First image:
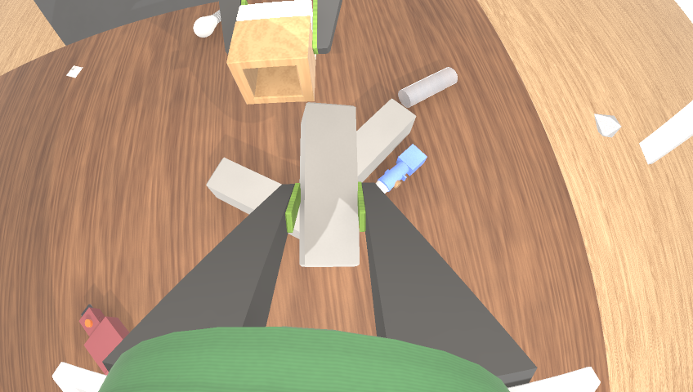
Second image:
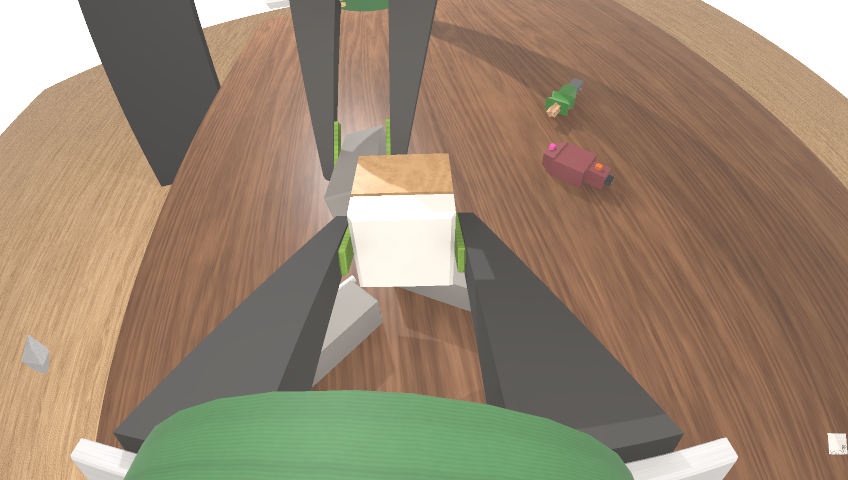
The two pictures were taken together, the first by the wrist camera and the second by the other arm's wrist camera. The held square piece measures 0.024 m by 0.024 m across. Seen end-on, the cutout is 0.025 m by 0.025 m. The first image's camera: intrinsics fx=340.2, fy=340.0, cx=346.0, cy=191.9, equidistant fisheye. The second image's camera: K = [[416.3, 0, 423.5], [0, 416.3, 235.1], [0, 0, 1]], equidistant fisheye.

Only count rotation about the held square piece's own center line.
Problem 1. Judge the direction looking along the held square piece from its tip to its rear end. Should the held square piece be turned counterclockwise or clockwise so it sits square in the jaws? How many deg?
Clockwise, 13°
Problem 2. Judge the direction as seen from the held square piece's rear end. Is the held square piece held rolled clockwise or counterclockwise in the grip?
Clockwise
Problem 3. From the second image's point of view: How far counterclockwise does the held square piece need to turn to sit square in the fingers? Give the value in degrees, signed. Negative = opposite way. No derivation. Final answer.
-13
